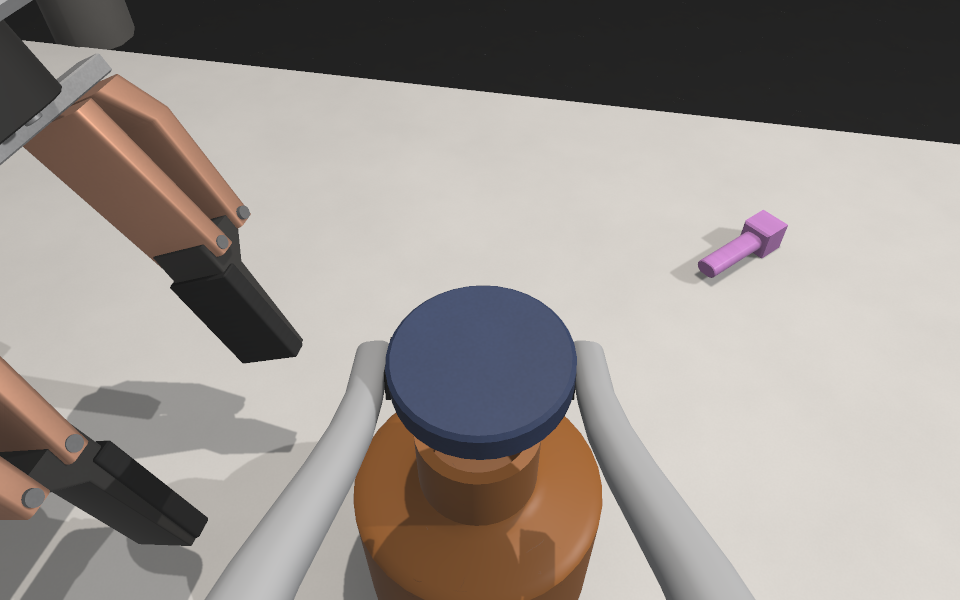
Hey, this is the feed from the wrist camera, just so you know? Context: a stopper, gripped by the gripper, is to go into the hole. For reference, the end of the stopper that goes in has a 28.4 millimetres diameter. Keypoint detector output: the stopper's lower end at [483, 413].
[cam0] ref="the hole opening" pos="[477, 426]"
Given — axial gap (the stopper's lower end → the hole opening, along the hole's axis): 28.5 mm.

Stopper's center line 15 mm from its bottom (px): [481, 377]
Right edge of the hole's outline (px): [529, 426]
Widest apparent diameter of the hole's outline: 104 px
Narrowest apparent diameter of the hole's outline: 87 px
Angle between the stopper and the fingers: 71 degrees
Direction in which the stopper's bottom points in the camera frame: [0.03, 0.64, 0.77]
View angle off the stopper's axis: 31 degrees
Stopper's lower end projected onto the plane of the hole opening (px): [483, 476]
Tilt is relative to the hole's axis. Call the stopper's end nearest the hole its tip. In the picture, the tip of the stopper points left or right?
right
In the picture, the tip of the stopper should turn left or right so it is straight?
left
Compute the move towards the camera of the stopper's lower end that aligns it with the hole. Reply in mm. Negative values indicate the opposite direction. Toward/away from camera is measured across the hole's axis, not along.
-15
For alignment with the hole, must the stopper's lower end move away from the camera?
Yes
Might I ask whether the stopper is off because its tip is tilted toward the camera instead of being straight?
No
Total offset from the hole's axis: 15 mm
